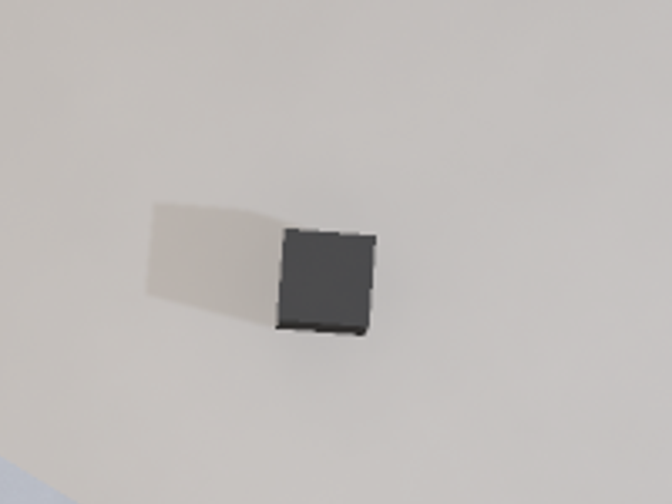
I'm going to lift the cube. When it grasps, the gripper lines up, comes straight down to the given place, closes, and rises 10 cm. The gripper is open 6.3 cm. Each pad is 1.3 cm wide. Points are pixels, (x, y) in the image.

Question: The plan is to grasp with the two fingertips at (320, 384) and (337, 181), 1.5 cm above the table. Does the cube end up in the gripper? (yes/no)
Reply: yes
